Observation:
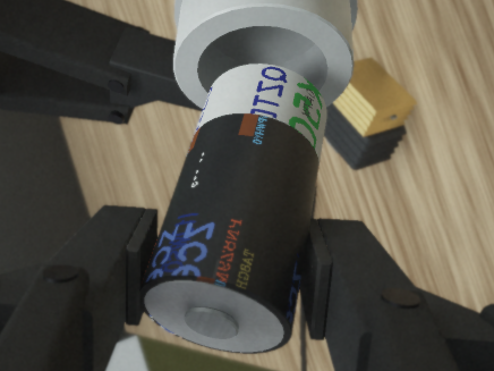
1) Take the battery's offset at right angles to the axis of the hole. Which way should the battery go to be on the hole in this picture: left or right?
left
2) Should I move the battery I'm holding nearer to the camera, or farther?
I should move it nearer.
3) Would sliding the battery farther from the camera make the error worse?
Yes
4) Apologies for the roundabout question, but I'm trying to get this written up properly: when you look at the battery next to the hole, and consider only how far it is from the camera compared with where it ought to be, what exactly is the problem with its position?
It's too far from the camera
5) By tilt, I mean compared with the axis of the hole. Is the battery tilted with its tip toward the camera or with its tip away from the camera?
It's tilted 8.8° with its tip away from the camera.
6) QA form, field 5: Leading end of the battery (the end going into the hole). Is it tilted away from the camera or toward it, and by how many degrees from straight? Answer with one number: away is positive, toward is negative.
8.8°
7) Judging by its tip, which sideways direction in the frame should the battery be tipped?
Left
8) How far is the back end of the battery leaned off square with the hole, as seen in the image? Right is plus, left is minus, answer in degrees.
-8.7°
